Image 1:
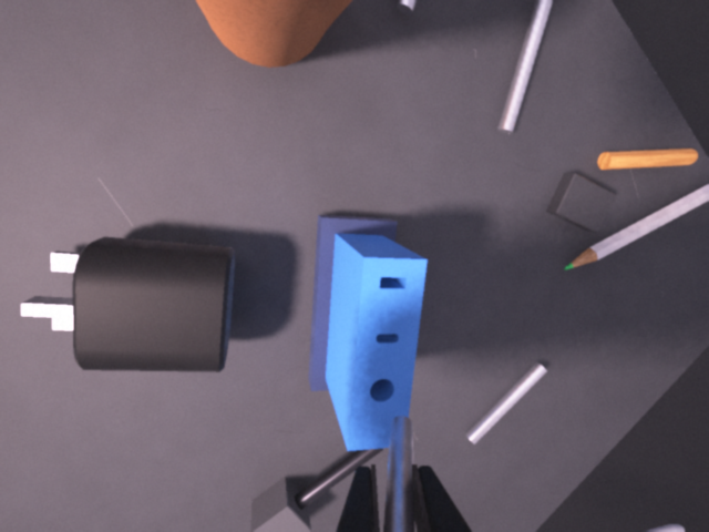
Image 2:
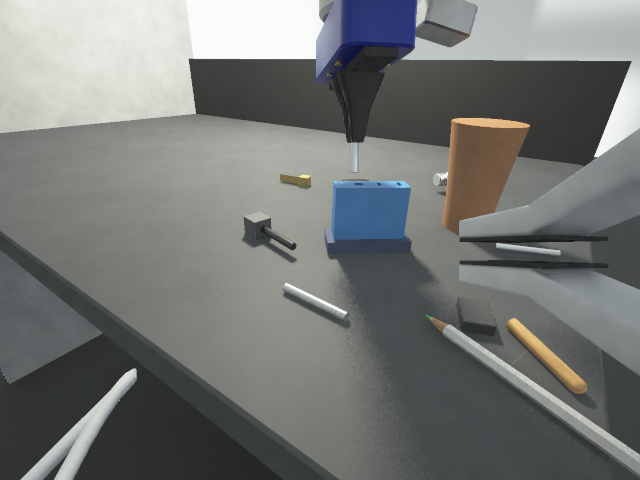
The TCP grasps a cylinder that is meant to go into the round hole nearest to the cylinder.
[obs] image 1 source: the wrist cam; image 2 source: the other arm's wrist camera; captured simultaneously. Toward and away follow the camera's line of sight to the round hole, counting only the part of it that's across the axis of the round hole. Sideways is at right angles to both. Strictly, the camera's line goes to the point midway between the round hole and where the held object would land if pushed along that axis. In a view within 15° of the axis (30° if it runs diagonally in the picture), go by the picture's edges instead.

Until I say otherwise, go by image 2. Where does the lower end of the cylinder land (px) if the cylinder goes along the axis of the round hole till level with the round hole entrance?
(353, 185)
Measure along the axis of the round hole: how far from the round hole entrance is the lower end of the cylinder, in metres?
0.011 m
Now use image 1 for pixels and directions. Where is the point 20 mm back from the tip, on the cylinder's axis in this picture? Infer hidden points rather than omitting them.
(400, 474)
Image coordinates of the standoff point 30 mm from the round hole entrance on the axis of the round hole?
(417, 454)
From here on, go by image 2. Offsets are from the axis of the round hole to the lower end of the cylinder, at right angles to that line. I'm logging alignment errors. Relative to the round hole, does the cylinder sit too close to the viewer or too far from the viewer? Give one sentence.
It sits too close to the viewer.
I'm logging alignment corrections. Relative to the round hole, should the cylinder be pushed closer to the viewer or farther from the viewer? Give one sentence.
It should be pushed farther from the viewer.
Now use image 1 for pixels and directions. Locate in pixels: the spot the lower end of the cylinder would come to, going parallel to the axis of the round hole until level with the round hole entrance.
(390, 404)
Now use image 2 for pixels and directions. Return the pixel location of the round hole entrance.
(358, 184)
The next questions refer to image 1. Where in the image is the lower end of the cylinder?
(401, 425)
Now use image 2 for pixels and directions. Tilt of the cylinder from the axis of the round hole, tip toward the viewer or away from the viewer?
toward
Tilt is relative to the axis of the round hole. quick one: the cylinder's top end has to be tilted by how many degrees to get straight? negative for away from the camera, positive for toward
+19°
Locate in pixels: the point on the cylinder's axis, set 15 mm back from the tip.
(354, 153)
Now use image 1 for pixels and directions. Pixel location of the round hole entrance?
(382, 390)
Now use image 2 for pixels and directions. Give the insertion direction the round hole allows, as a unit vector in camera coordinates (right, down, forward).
[-0.02, 0.89, 0.45]
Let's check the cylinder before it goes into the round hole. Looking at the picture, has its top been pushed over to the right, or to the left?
Left
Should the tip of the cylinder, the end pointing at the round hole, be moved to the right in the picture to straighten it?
No
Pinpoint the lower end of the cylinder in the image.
(354, 172)
